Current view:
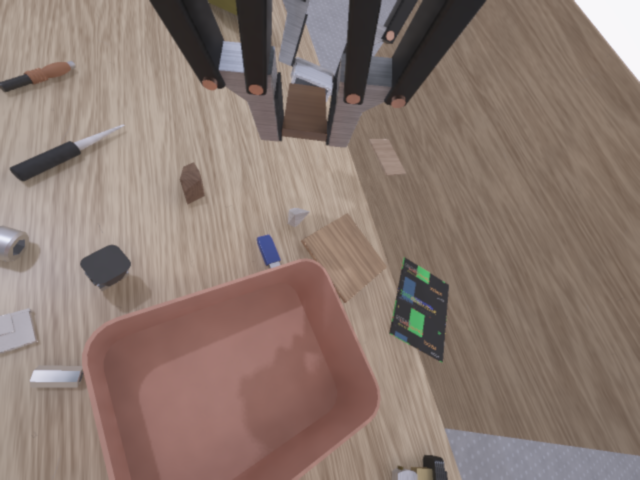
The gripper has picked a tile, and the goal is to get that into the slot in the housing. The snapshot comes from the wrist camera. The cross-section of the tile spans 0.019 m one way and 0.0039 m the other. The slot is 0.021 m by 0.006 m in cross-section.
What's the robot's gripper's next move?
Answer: Roll the tile 13 deg clockwise, as seen from its tail end. Move the tile 2.1 mm right and 10.8 mm farther from the camera. Then slide it straight in.
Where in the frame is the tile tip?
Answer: (307, 89)
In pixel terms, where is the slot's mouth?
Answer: (310, 88)
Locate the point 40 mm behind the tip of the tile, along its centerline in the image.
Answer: (304, 126)
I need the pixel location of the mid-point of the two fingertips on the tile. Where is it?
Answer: (304, 132)
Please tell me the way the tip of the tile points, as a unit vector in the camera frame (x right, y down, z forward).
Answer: [0.01, -0.75, 0.66]
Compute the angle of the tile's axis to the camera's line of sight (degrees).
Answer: 22 deg
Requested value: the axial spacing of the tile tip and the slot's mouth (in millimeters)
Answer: 29.3 mm
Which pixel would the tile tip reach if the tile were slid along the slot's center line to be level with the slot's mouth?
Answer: (309, 69)
